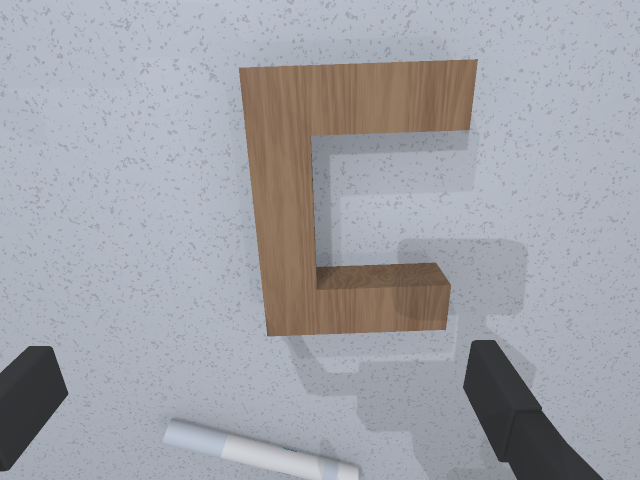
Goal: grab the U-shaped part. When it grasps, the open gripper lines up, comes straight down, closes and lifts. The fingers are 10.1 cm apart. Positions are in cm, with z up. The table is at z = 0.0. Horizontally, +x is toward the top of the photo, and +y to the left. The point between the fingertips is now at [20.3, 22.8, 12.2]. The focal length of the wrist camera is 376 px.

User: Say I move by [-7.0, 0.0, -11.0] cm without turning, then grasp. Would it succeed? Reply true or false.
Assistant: false
